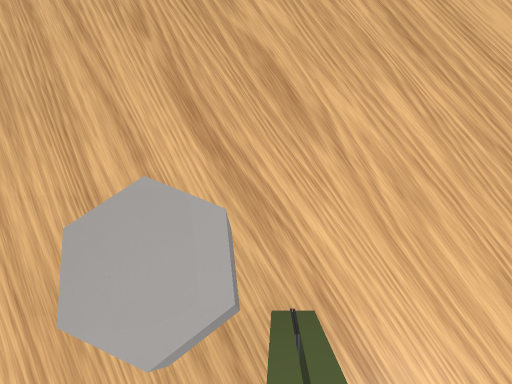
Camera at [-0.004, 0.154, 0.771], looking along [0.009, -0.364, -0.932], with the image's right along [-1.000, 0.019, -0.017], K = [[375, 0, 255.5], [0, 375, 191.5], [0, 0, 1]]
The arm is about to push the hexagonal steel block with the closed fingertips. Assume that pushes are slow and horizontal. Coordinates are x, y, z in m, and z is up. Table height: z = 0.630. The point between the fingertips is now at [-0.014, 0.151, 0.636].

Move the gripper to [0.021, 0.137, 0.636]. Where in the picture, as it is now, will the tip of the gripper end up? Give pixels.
[189, 285]

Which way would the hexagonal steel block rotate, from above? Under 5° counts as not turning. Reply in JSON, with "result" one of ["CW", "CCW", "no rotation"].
{"result": "no rotation"}

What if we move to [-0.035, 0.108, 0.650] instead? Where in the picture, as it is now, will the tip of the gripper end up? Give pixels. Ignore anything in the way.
[350, 192]

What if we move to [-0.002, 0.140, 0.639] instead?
[255, 293]
